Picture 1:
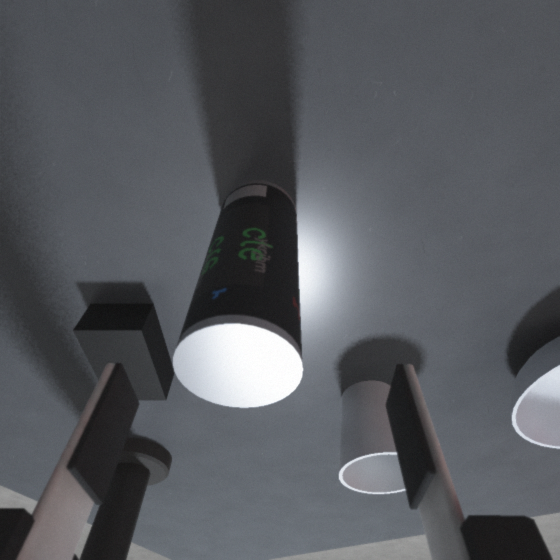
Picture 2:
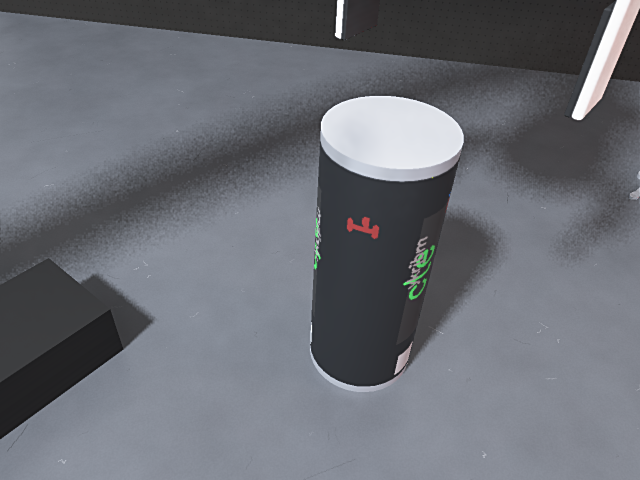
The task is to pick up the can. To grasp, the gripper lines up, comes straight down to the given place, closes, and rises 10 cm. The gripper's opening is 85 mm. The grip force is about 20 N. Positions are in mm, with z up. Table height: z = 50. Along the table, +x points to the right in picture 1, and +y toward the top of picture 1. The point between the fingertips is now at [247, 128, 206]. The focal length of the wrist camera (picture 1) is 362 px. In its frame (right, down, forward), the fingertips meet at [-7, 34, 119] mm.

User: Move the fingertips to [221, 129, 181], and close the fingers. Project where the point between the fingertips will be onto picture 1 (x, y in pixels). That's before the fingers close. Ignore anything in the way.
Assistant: [196, 329]

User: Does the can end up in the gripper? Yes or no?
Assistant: No

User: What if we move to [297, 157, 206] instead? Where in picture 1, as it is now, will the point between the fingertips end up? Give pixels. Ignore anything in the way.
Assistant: [436, 324]

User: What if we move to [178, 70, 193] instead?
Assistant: [116, 436]
